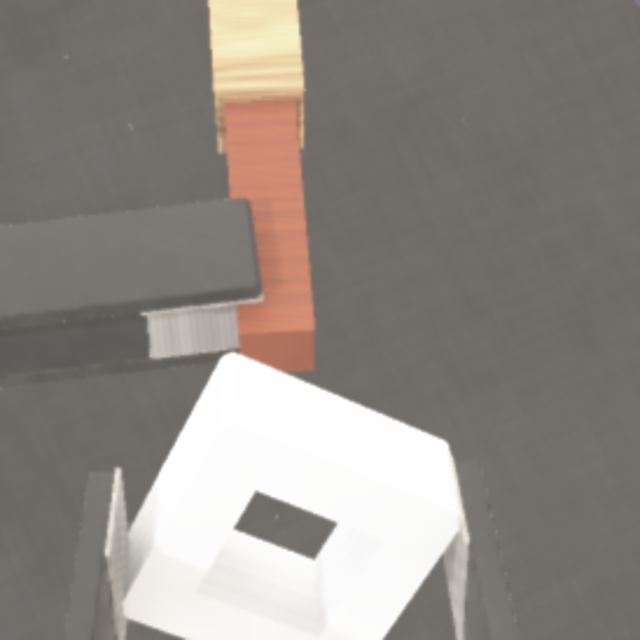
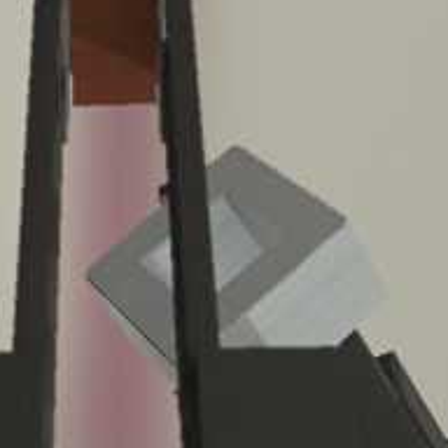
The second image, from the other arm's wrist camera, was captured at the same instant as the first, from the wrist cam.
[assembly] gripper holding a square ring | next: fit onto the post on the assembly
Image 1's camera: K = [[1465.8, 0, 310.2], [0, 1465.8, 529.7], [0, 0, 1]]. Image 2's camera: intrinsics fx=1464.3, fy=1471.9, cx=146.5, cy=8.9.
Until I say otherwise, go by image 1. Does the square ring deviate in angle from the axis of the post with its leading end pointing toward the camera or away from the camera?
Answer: away

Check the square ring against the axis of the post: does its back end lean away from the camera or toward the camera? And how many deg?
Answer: 28° toward

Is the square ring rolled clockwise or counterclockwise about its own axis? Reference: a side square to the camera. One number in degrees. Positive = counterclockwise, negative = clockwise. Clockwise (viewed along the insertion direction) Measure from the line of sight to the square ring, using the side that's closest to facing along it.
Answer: -28
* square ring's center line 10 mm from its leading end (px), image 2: [239, 291]
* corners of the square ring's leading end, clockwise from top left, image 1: [226, 348], [452, 443], [337, 616], [125, 537]
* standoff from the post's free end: 30.5 mm
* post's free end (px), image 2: [113, 80]
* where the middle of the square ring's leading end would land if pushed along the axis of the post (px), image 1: [272, 298]
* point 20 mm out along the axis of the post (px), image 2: [114, 193]
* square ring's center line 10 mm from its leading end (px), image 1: [287, 537]
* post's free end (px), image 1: [276, 352]
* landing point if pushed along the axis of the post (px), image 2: [215, 79]

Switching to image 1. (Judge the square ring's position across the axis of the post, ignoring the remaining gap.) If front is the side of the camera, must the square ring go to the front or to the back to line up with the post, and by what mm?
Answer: To the back, 14.0 mm.

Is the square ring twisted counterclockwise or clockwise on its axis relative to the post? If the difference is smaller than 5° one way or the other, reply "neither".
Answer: clockwise

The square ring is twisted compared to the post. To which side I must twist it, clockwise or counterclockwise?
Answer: Counterclockwise

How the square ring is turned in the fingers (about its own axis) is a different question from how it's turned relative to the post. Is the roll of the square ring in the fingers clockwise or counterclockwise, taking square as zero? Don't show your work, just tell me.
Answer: clockwise
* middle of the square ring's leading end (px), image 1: [285, 491]

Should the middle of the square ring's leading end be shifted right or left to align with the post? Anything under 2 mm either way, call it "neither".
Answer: neither
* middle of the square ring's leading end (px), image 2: [209, 247]

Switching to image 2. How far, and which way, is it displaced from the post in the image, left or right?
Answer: 14.0 mm right

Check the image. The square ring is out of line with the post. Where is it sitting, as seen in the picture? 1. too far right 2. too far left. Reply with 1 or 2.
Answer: 1
